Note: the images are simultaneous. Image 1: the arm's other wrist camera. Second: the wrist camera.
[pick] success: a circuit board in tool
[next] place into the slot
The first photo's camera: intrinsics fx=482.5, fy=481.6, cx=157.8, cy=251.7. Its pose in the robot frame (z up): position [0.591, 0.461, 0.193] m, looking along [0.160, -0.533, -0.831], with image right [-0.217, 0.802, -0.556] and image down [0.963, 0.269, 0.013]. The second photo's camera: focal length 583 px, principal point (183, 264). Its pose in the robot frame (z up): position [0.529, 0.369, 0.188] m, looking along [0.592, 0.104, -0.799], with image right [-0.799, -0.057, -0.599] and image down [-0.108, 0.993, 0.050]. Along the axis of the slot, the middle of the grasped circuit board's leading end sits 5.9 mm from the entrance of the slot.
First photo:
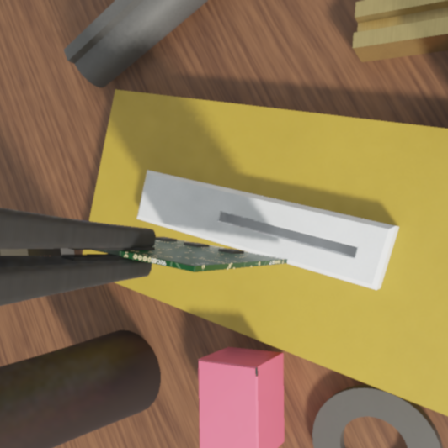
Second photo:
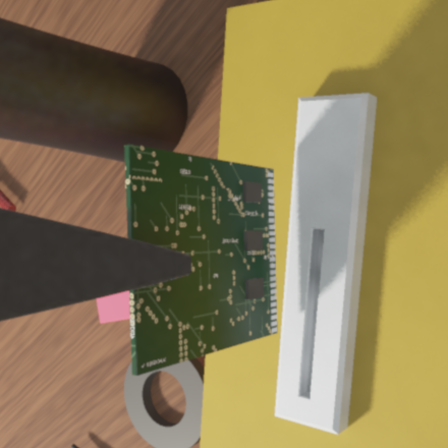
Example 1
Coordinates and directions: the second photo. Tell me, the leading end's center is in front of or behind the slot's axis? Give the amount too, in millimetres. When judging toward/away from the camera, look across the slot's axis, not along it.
6.0 mm behind
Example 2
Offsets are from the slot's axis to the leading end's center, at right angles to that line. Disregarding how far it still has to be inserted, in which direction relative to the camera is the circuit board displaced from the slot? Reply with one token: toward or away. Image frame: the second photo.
away
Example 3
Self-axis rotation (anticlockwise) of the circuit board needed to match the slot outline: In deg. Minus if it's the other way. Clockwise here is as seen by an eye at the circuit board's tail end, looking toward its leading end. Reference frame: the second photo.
-6
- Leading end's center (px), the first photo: (222, 249)
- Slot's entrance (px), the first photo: (282, 232)
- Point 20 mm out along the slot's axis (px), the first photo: (261, 231)
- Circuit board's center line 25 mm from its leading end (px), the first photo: (190, 250)
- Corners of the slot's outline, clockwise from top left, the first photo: (220, 211), (357, 247), (354, 257), (218, 220)
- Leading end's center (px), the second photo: (273, 251)
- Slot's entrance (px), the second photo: (311, 314)
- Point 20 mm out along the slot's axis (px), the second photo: (281, 322)
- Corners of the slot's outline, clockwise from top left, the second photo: (312, 228), (323, 229), (309, 398), (299, 395)
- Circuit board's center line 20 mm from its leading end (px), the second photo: (240, 253)
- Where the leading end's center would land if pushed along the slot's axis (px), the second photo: (282, 250)
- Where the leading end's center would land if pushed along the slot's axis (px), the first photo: (229, 249)
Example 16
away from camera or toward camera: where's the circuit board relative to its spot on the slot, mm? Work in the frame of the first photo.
away from camera, 21.1 mm
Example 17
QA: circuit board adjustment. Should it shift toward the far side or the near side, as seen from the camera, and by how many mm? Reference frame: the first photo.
Near side, 21.1 mm
